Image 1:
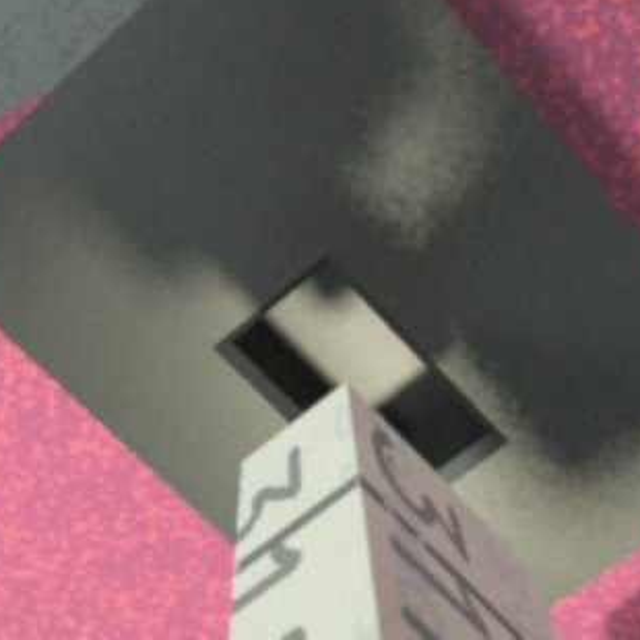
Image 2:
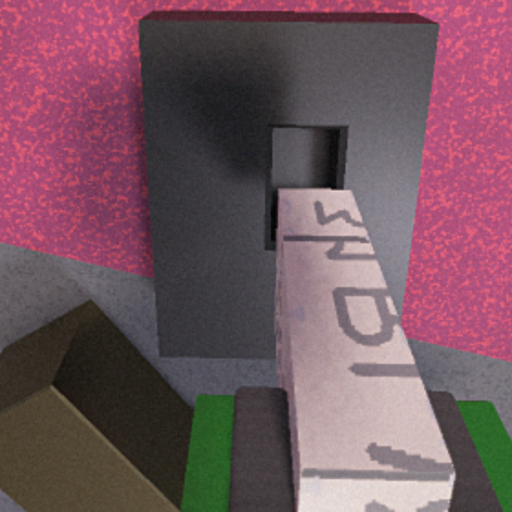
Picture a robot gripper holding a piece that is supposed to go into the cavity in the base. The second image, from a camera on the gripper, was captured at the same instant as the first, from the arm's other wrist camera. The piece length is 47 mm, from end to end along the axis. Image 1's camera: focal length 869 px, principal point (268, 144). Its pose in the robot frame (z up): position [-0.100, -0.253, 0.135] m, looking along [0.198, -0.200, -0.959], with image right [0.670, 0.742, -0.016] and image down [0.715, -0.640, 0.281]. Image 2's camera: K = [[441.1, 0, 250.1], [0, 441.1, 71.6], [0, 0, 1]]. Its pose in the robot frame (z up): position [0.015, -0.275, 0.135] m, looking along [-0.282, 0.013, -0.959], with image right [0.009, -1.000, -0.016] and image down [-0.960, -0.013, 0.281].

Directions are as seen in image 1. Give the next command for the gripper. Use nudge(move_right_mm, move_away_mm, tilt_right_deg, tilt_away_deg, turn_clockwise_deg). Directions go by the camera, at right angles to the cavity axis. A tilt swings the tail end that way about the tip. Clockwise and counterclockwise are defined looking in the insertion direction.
nudge(-0.9, 0.6, 0, 0, 0)
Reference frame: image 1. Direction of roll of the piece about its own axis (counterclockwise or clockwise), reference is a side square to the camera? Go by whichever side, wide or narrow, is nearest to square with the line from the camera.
counterclockwise
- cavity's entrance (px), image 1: (363, 395)
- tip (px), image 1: (390, 518)
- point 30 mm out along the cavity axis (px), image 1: (390, 567)
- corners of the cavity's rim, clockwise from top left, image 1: (230, 348), (328, 269), (492, 441), (395, 511)
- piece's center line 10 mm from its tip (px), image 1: (403, 592)
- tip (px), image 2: (311, 255)
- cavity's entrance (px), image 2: (304, 191)
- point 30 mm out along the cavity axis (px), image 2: (320, 276)
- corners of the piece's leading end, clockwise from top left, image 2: (278, 188), (351, 189), (340, 315), (274, 314)
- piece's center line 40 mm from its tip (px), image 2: (349, 490)
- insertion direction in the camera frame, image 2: [0.02, -0.28, 0.96]
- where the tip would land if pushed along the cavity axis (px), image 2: (300, 191)
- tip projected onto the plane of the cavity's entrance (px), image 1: (368, 390)
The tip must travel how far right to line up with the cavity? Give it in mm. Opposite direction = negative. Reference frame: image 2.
1.1
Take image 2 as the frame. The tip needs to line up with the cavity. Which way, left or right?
right
